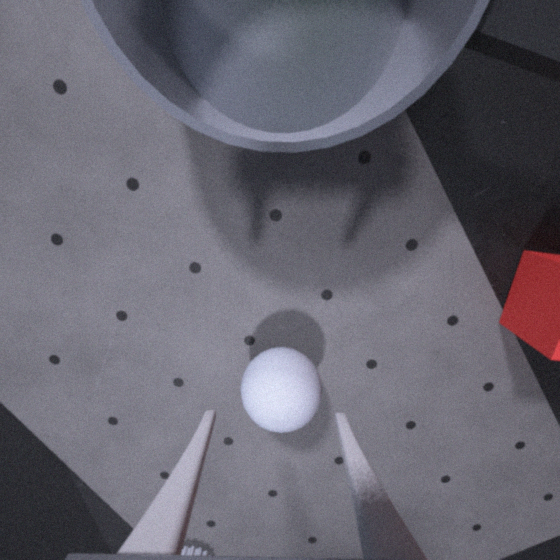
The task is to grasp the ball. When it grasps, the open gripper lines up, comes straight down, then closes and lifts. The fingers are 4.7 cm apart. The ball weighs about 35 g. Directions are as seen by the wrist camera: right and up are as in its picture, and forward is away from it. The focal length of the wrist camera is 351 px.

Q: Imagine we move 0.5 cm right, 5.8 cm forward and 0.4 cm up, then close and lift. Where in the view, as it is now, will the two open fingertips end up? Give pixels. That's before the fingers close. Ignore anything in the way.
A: (244, 367) and (327, 369)

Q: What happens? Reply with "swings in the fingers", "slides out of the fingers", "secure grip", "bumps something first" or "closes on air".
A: slides out of the fingers
